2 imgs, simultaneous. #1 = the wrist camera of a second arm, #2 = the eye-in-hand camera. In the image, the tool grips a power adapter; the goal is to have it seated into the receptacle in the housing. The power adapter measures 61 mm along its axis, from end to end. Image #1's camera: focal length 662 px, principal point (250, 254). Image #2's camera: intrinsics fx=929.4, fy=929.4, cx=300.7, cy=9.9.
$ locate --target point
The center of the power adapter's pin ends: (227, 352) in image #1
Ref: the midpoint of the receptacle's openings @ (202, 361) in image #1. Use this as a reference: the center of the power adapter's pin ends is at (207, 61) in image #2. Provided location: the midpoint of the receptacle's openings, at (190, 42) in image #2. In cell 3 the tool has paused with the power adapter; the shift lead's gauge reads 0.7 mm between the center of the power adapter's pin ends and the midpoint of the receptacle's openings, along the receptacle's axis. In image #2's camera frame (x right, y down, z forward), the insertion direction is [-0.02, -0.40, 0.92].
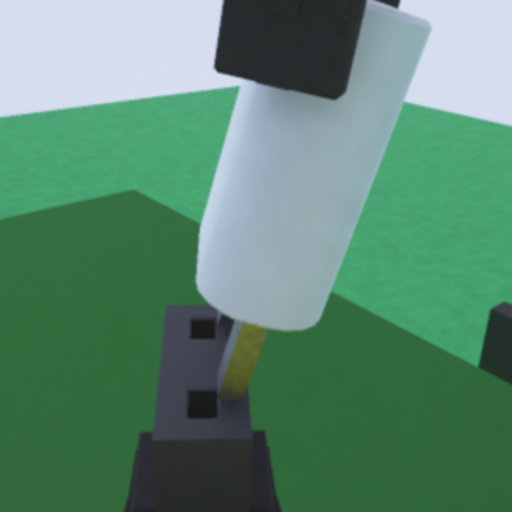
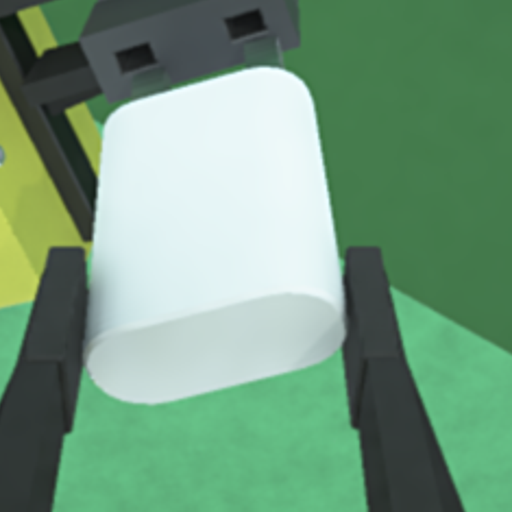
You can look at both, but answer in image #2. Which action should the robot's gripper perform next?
Swing the power adapter's rear end 7° left and 13° to the near side, pivoting on its tip. Shift the power adapter 3.8 mm left and 2.9 mm to the near side. Then slide it straight in.

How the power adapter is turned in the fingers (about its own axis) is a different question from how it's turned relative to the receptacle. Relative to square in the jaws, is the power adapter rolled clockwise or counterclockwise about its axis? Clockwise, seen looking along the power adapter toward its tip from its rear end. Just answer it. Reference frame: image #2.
Counterclockwise

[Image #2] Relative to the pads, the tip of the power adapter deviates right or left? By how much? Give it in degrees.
Left, 3°
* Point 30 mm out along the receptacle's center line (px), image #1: (203, 199)
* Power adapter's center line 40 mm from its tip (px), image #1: (298, 137)
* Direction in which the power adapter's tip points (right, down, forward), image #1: [-0.28, 0.87, 0.40]
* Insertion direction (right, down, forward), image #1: [-0.03, 0.90, 0.44]
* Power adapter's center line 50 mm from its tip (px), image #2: (214, 282)
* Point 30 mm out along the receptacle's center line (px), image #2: (173, 124)
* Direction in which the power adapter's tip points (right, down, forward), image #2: [-0.10, -0.60, 0.79]
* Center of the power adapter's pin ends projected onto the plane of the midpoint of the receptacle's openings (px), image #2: (207, 59)
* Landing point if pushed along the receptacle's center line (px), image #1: (227, 355)
